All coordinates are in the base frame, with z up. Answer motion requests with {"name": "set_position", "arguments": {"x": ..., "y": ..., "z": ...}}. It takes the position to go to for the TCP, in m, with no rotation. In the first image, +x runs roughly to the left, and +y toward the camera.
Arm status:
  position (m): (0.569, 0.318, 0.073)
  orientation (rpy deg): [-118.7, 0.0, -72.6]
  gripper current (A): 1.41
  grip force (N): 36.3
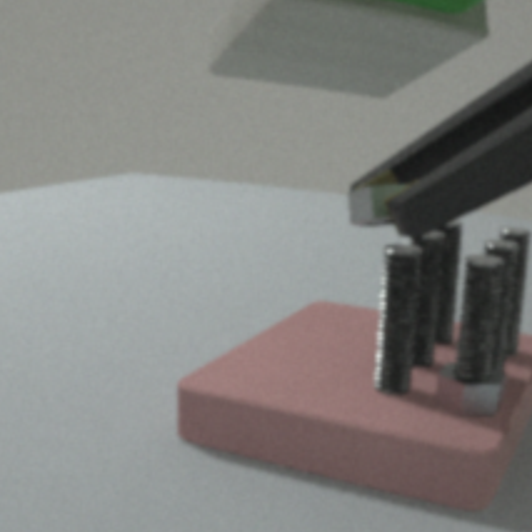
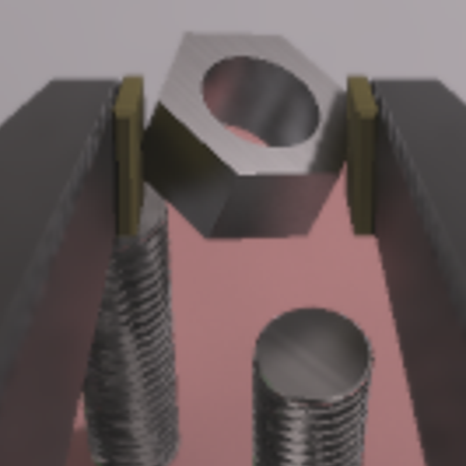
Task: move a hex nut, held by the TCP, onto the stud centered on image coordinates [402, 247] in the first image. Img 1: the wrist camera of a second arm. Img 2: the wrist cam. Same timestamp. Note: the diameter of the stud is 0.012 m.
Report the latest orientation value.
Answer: [-118.7, 0.0, -72.6]
